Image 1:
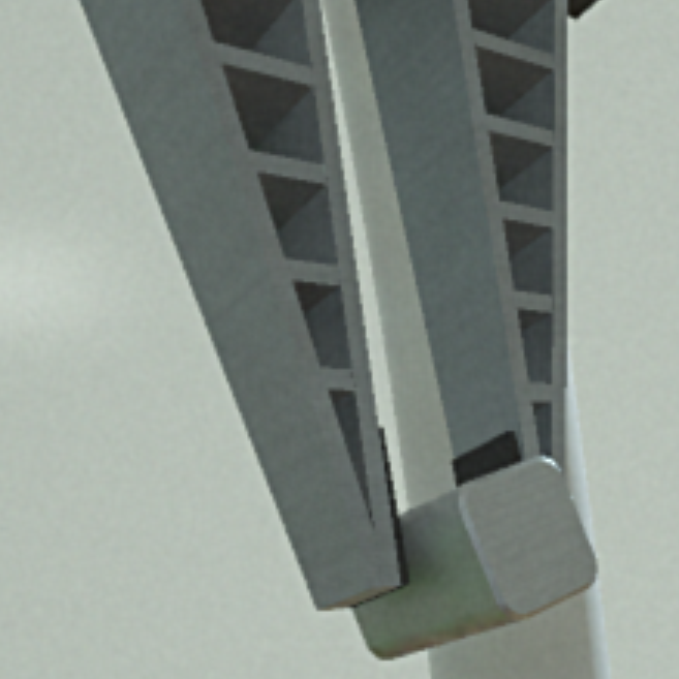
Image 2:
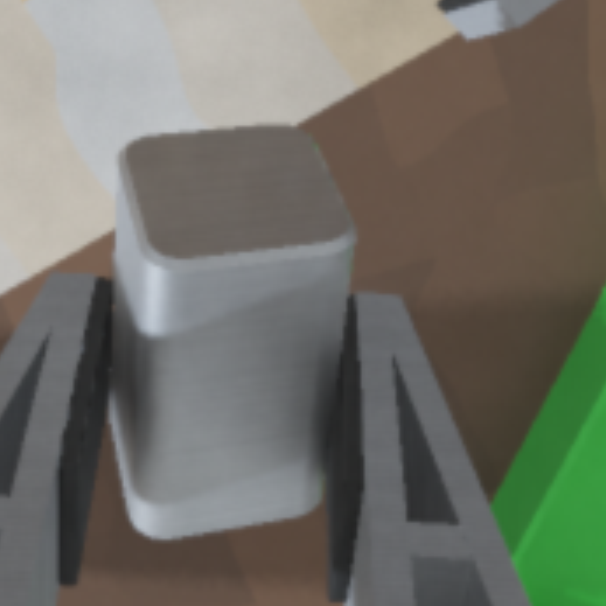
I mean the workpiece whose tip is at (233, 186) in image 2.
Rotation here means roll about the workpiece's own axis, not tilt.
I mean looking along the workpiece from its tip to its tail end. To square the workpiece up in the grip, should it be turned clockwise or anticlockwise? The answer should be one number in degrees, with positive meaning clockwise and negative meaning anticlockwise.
16
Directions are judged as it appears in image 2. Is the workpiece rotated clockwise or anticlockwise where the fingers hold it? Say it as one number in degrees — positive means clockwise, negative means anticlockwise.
-16
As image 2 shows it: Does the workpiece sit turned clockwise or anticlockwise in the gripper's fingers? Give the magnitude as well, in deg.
Anticlockwise, 16 degrees
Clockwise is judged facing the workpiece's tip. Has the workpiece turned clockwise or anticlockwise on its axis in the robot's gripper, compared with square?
Anticlockwise
